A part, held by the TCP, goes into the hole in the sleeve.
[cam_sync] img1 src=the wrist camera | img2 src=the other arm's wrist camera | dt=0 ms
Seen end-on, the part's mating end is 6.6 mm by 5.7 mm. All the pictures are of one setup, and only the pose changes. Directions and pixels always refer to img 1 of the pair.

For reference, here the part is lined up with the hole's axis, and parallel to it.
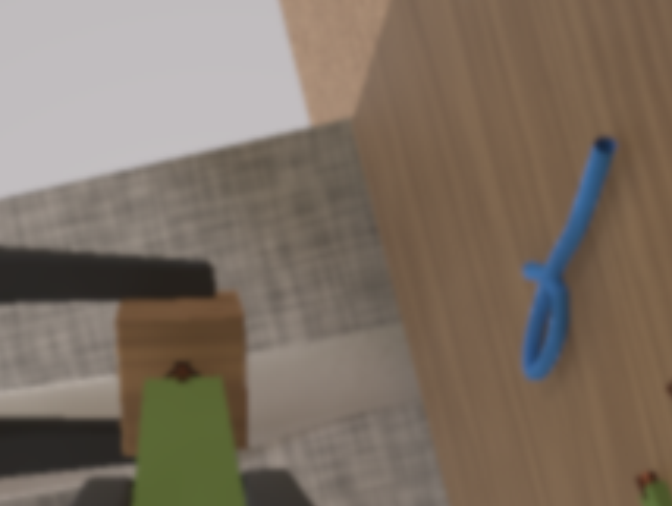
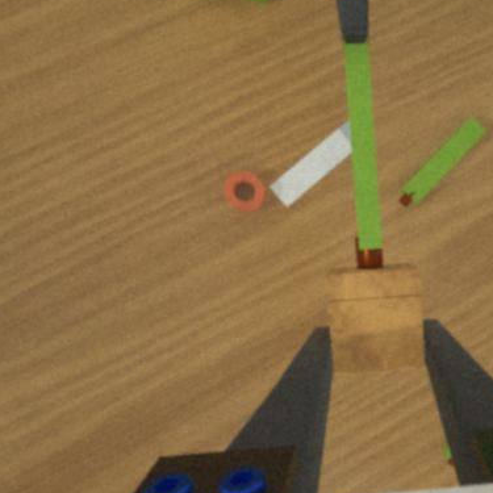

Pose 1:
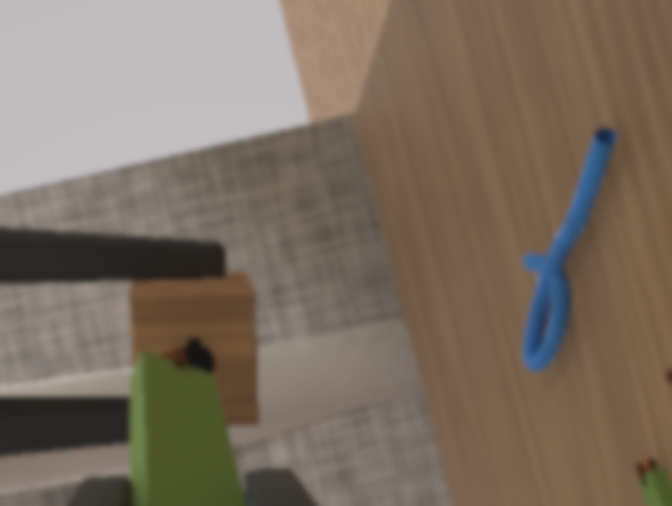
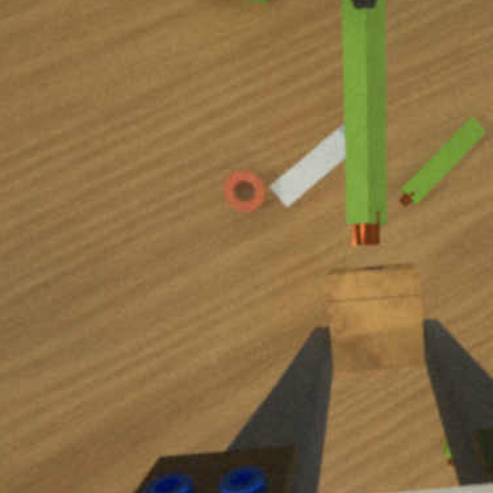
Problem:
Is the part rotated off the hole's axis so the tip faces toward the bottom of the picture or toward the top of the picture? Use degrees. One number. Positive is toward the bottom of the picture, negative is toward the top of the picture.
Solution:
-3

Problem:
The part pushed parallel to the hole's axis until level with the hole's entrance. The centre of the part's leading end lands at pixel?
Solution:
(170, 360)

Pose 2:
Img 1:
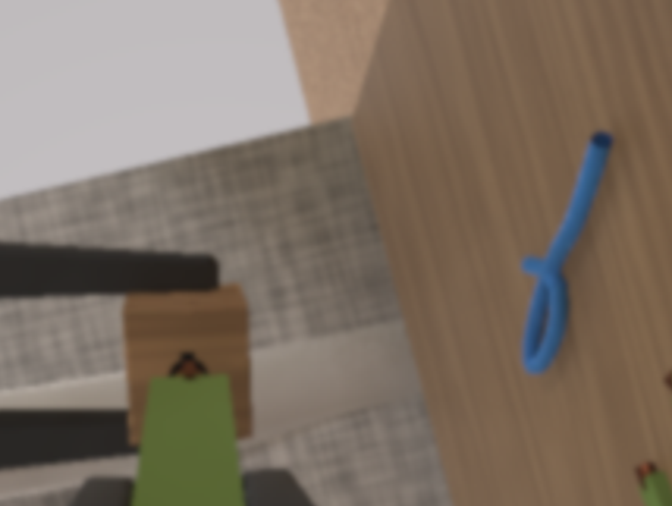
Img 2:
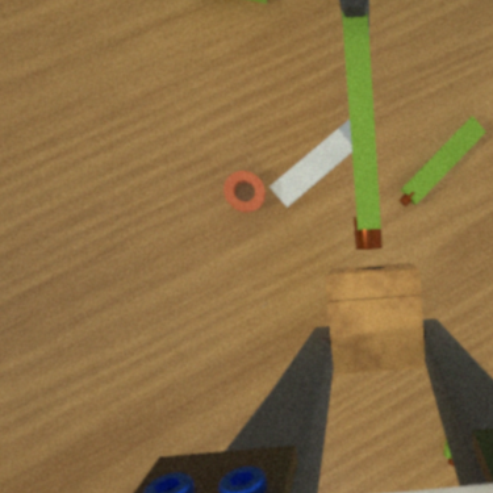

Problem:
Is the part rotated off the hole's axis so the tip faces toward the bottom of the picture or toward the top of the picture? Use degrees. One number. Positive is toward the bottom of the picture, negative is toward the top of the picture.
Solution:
0

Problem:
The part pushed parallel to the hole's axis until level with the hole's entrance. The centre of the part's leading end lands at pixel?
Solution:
(189, 377)

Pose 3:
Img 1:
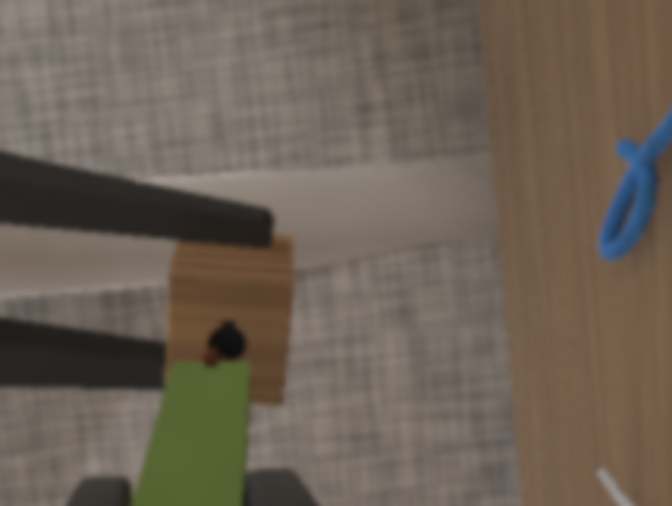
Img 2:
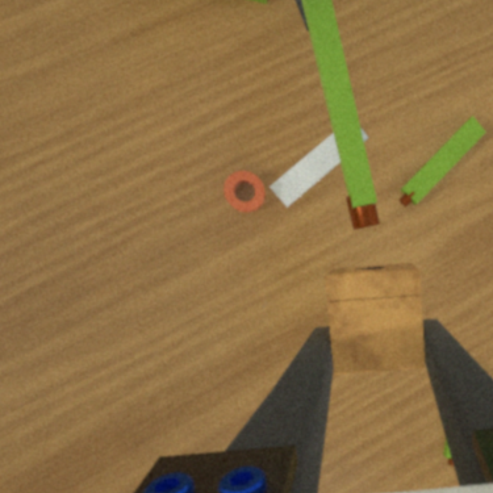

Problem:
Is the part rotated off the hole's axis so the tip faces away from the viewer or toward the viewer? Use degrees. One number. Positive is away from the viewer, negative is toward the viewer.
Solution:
9

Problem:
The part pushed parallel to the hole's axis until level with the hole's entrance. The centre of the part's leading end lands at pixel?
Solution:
(216, 342)

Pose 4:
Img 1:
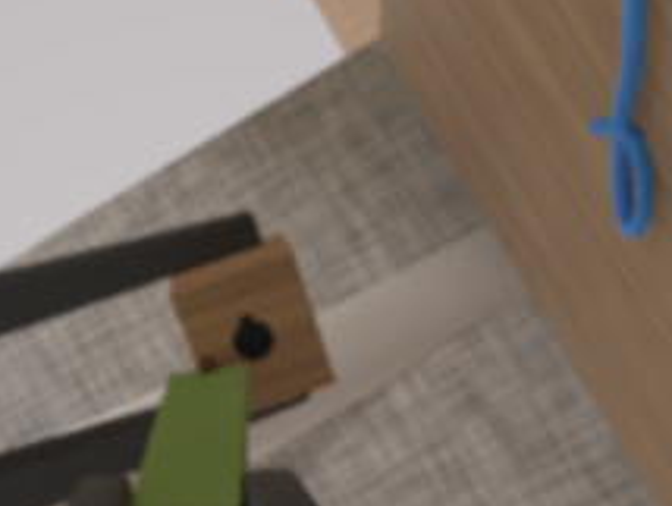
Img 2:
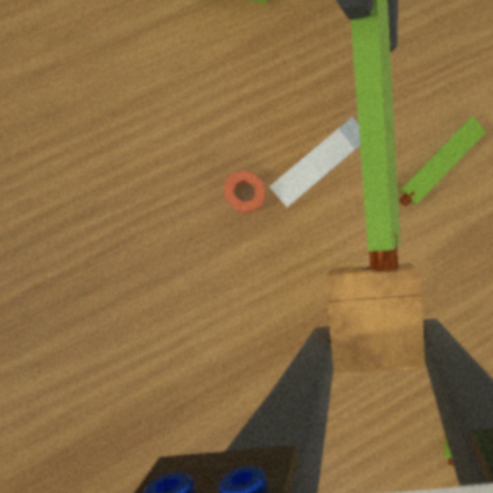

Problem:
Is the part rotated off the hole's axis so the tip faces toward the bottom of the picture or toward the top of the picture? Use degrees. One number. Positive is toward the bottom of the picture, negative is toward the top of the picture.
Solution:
-1

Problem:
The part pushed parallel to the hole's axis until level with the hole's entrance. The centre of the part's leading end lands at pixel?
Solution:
(210, 377)

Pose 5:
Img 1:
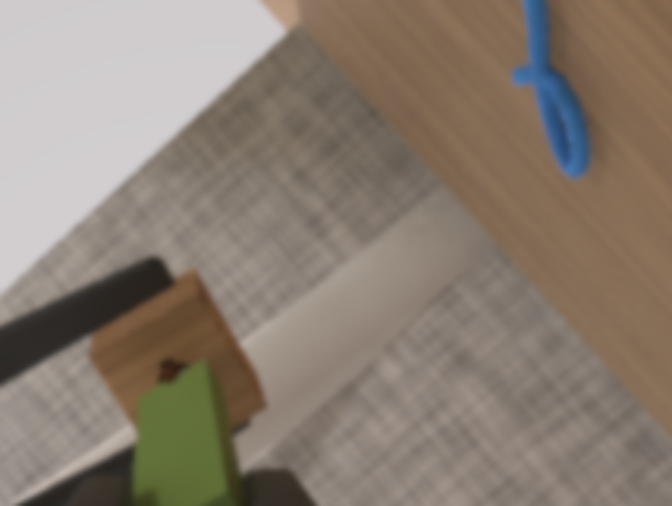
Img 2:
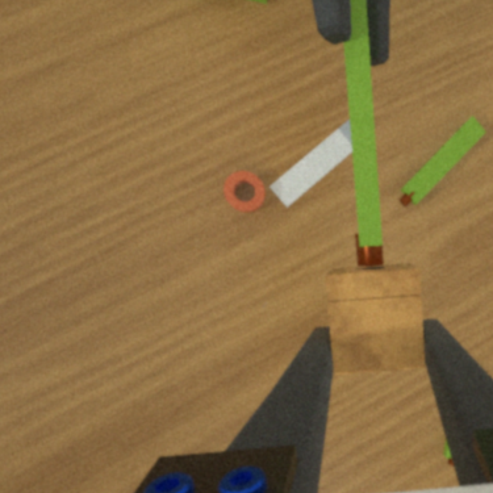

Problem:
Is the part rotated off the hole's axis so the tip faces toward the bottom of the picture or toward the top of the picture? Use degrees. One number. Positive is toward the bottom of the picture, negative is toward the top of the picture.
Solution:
0

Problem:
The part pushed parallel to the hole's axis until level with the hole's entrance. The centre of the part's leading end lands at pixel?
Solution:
(180, 382)
